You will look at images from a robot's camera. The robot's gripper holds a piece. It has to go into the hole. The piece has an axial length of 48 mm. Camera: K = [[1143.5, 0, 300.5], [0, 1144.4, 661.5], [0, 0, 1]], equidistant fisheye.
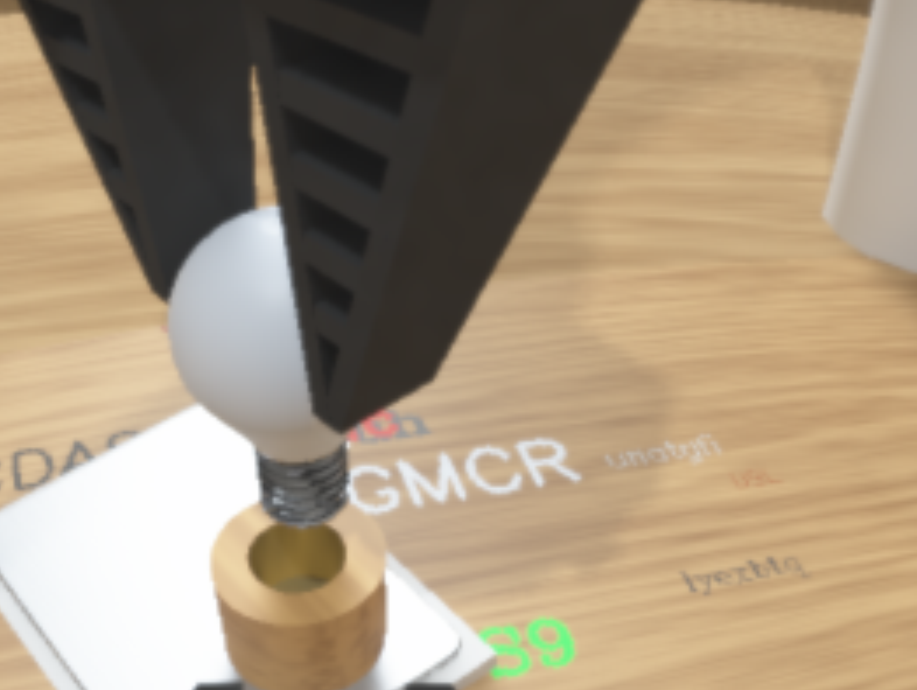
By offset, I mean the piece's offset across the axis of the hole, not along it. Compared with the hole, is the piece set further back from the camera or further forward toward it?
Further back
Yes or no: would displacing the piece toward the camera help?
Yes
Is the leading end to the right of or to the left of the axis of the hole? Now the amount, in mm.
2 mm right
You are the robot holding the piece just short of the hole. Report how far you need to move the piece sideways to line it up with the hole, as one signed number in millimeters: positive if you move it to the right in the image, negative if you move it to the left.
-2 mm
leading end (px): (304, 497)
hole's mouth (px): (297, 554)
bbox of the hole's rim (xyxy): [247, 518, 347, 593]
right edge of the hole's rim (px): (346, 549)
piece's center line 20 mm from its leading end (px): (295, 395)
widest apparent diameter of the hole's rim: 100 px
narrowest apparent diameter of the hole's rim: 74 px
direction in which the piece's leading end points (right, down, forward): [0.07, 0.59, 0.80]
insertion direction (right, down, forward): [0.07, 0.59, 0.80]
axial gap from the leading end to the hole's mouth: 9 mm
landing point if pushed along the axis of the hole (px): (308, 536)
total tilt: 0°
